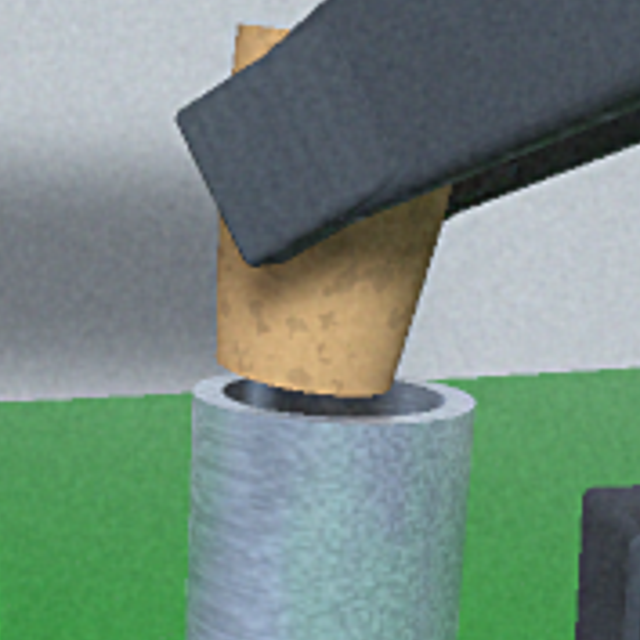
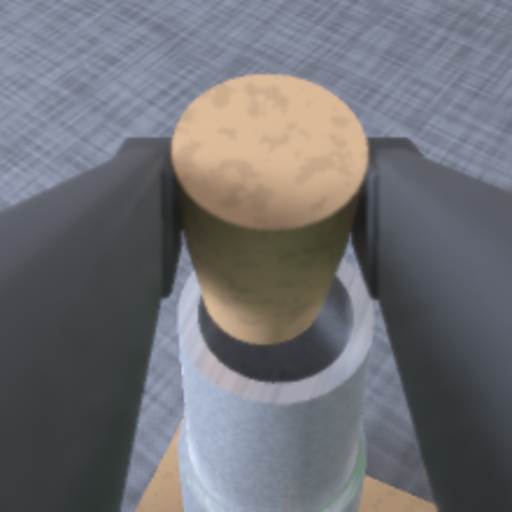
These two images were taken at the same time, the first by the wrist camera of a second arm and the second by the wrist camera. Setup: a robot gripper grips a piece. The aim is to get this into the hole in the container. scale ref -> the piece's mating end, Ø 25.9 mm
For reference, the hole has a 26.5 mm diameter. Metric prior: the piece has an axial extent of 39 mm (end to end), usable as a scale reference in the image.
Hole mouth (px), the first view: [334, 394]
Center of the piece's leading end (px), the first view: [303, 371]
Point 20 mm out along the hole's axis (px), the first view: [342, 224]
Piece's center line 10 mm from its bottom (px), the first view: [317, 287]
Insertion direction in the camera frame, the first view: [-0.04, 0.99, 0.14]
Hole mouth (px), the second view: [275, 311]
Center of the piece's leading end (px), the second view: [263, 286]
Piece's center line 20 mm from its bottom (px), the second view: [266, 220]
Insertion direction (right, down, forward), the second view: [0.01, 0.79, 0.61]
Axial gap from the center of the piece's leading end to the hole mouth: 3 mm
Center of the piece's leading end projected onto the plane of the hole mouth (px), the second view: [263, 295]
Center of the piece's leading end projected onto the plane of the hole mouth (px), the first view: [302, 393]

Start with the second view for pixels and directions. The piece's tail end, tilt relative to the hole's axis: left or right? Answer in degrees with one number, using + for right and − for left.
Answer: 1

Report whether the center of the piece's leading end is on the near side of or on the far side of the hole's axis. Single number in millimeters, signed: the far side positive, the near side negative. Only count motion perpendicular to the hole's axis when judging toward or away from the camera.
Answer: 3

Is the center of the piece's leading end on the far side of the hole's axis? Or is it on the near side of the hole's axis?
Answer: Far side

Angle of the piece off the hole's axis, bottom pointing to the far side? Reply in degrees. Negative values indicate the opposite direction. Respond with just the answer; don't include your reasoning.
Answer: 7

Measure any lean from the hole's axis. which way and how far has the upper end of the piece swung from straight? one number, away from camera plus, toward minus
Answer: -7°

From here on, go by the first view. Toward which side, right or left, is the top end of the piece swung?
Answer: right

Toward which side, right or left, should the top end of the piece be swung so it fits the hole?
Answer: left
